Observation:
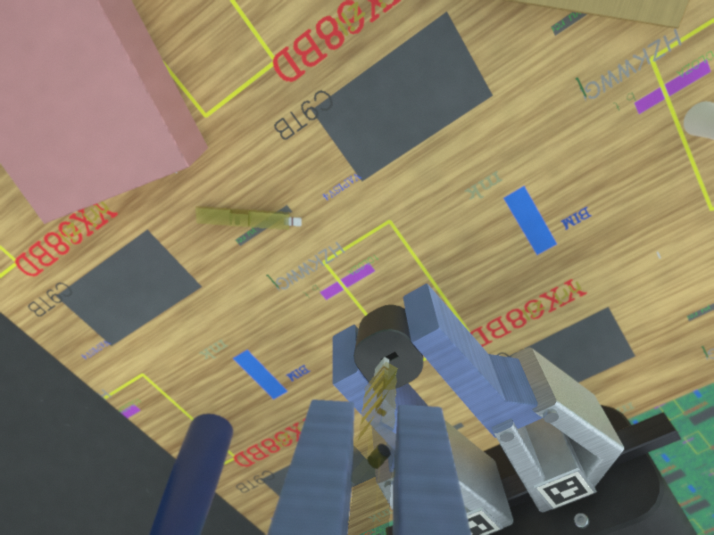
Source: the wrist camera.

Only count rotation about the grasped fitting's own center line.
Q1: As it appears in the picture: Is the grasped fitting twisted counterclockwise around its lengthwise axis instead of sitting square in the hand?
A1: No
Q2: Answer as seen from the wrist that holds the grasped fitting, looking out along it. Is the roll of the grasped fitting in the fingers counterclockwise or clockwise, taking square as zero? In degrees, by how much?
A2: 31 degrees clockwise
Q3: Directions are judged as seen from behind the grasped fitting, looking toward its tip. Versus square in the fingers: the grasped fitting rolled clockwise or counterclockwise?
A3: Clockwise
